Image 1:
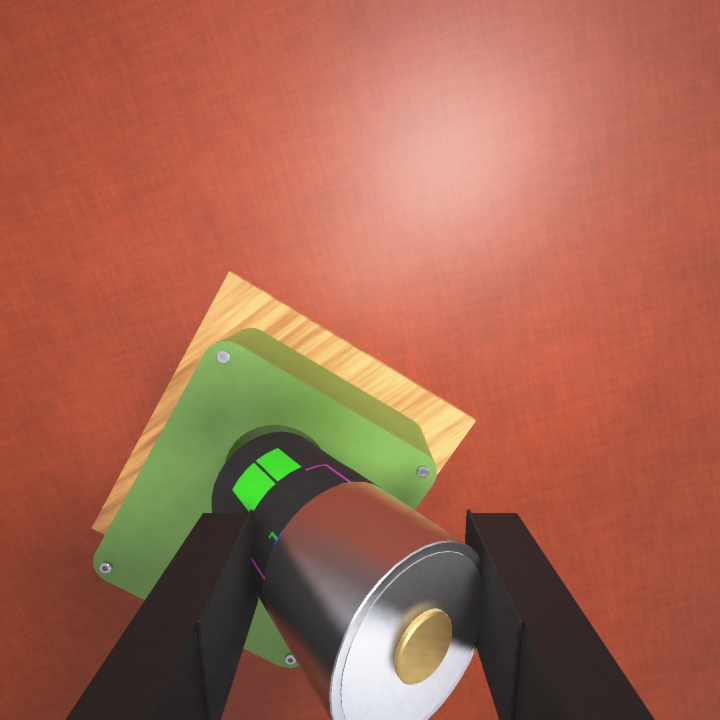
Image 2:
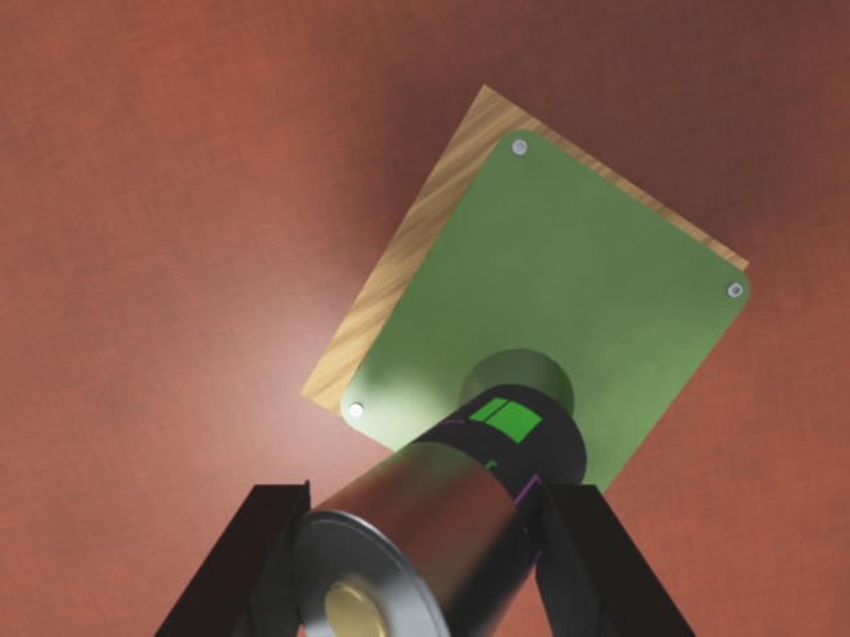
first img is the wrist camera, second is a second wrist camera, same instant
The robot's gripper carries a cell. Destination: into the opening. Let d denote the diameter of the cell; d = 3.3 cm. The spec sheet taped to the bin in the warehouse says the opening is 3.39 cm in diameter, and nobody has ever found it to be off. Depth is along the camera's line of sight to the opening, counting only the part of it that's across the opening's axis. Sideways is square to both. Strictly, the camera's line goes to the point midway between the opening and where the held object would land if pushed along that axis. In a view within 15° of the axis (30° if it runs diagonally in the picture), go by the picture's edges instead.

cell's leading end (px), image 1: (271, 488)
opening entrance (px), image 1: (277, 474)
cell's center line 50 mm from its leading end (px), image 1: (379, 600)
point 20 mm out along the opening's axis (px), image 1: (262, 510)
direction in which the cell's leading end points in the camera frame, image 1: [-0.56, -0.14, 0.82]
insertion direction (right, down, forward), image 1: [0.00, -0.21, 0.98]
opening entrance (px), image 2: (516, 405)
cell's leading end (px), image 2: (521, 445)
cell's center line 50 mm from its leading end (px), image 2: (403, 569)
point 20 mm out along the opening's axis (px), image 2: (532, 435)
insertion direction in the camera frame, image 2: [0.00, -0.18, 0.98]
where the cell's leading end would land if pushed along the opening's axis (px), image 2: (509, 419)
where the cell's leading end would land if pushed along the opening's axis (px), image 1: (282, 461)
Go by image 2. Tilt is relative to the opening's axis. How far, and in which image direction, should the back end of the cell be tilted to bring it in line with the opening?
31.0° to the right
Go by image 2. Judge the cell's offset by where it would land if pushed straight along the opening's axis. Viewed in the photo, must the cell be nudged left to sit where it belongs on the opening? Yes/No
No
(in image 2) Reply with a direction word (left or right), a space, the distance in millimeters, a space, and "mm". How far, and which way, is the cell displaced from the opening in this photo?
left 3.8 mm
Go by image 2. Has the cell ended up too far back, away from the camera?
Yes
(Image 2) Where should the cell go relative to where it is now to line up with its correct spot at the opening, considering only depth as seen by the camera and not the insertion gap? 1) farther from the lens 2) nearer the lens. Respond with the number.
2
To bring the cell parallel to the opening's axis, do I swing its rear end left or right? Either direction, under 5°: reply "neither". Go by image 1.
left
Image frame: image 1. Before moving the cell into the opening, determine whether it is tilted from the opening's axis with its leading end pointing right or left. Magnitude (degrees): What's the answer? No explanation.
left, 30.4°
